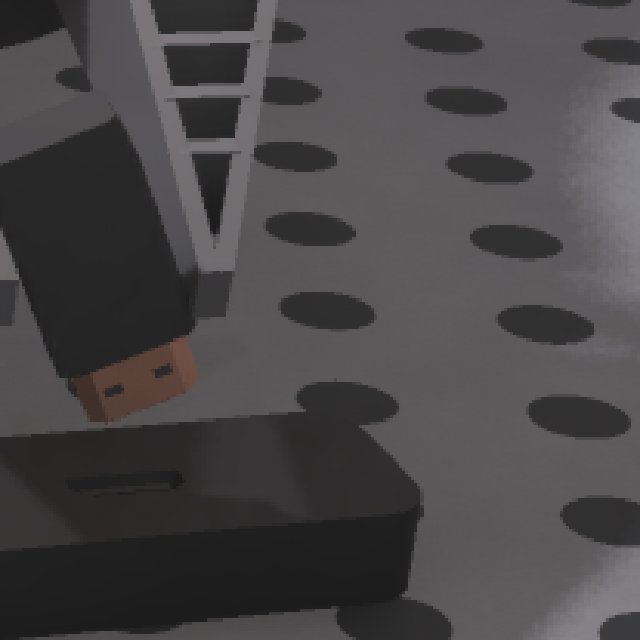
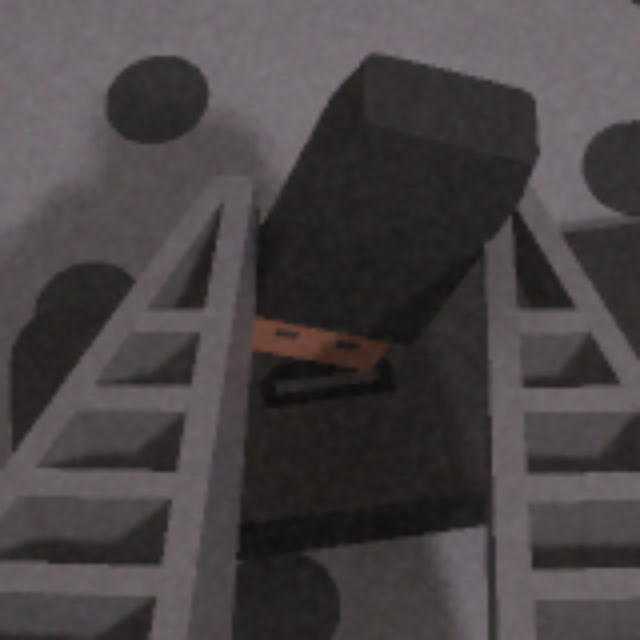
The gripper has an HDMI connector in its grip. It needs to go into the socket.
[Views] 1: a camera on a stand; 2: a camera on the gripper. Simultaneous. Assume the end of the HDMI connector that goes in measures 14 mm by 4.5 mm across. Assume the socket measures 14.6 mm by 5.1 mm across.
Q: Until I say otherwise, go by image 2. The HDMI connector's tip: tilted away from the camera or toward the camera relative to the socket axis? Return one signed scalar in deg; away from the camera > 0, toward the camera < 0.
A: 0

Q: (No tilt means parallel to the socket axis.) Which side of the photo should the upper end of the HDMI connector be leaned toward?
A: The left.

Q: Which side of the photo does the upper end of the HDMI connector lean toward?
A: The right.

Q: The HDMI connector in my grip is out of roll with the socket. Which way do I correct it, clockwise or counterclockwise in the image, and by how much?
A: Counterclockwise, by 8°.

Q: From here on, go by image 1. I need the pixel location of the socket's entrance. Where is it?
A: (127, 483)

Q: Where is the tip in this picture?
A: (143, 398)

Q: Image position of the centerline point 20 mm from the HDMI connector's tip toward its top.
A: (95, 265)

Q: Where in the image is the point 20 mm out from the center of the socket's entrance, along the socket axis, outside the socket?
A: (143, 331)

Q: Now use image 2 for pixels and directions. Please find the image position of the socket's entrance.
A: (325, 378)

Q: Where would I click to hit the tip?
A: (304, 340)

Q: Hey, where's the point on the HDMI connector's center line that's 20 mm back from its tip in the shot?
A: (371, 234)

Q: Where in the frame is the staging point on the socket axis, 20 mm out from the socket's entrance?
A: (305, 296)

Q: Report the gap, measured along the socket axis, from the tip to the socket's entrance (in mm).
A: 11 mm

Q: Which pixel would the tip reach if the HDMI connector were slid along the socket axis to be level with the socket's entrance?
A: (315, 383)

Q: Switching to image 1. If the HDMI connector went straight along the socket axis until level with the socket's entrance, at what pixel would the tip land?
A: (134, 481)
